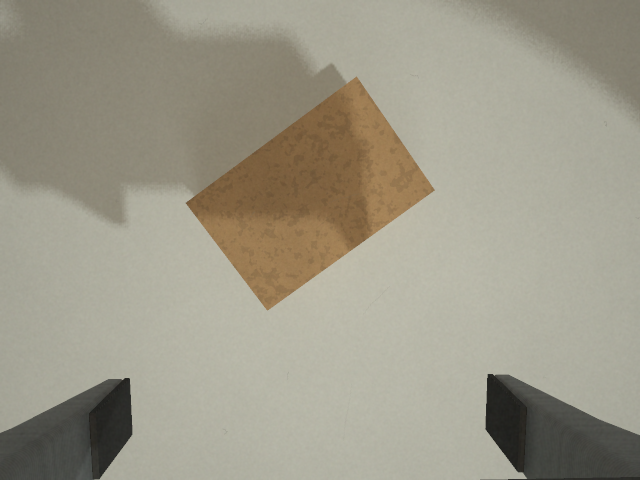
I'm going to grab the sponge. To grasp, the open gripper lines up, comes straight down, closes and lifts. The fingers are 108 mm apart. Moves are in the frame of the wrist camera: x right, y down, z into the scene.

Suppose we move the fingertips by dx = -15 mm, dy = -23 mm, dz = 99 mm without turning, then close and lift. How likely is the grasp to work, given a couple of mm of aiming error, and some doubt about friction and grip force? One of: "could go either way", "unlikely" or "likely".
unlikely

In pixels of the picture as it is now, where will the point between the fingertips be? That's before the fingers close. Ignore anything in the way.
(286, 290)

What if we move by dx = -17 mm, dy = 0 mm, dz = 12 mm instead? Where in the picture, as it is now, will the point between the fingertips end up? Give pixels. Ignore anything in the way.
(261, 390)

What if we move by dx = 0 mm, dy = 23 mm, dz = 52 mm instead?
(313, 409)

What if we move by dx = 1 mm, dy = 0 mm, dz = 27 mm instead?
(315, 375)

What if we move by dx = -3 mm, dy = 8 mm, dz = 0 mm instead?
(299, 431)

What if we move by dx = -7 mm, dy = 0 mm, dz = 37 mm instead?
(295, 367)

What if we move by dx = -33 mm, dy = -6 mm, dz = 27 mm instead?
(223, 358)

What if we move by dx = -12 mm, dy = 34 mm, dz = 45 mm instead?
(284, 445)
